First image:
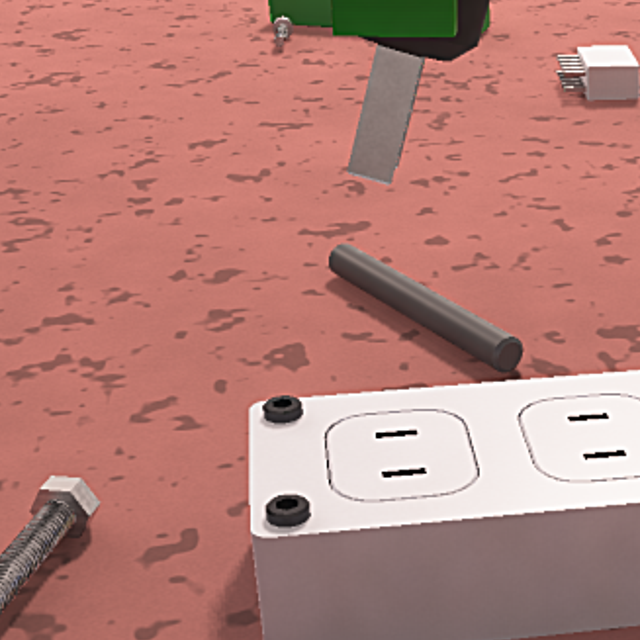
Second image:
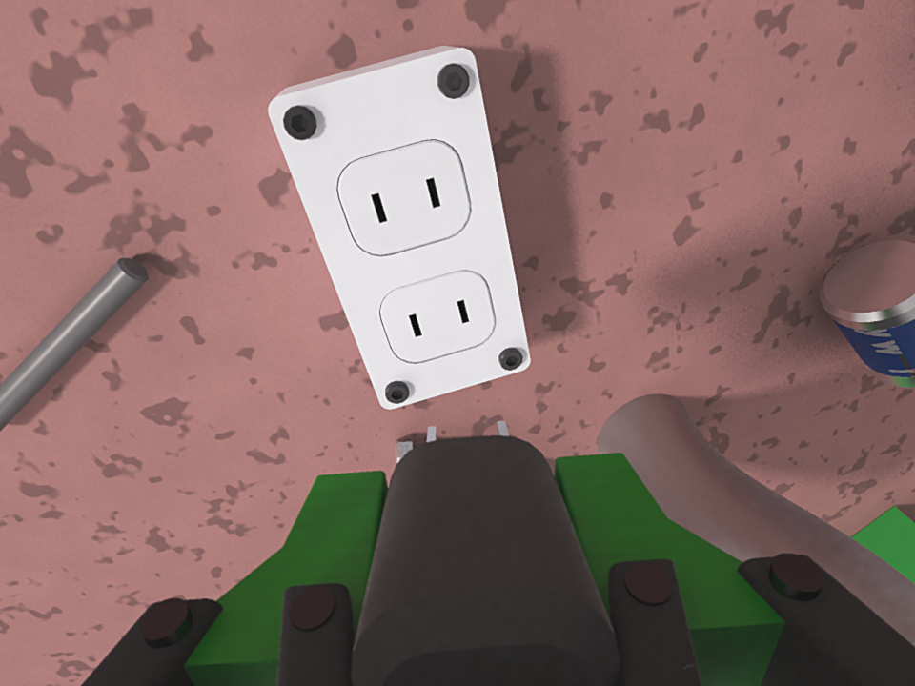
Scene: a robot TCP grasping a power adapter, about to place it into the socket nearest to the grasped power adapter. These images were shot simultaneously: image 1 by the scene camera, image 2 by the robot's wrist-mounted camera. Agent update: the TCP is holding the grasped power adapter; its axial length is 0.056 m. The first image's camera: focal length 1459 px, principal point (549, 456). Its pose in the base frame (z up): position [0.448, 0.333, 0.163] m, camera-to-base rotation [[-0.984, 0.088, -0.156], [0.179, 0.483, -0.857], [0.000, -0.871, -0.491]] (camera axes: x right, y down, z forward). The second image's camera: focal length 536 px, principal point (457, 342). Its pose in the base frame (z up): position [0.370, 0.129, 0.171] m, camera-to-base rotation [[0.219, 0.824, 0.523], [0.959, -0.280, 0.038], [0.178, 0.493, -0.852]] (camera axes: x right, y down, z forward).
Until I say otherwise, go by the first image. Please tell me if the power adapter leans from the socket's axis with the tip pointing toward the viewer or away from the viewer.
Toward
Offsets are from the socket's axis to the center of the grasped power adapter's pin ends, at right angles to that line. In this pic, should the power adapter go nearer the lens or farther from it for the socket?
Nearer
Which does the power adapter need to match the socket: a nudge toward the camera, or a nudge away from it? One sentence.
It needs a nudge toward the camera.
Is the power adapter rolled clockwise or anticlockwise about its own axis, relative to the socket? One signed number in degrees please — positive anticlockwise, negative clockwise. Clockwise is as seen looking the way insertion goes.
-10
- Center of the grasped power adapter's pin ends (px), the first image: (372, 170)
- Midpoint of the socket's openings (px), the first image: (400, 452)
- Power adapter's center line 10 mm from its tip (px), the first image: (389, 102)
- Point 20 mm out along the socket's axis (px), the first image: (393, 336)
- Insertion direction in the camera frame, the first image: [0.00, 0.87, 0.49]
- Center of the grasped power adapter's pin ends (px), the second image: (467, 438)
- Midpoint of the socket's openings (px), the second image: (439, 318)
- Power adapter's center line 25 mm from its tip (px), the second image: (473, 513)
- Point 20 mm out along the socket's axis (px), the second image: (452, 359)
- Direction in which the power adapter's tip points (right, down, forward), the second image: [-0.01, -0.25, 0.97]
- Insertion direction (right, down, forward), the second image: [-0.18, -0.49, 0.85]
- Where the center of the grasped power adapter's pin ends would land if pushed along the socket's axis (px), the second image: (433, 325)
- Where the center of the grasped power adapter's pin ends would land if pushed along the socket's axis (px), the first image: (390, 447)
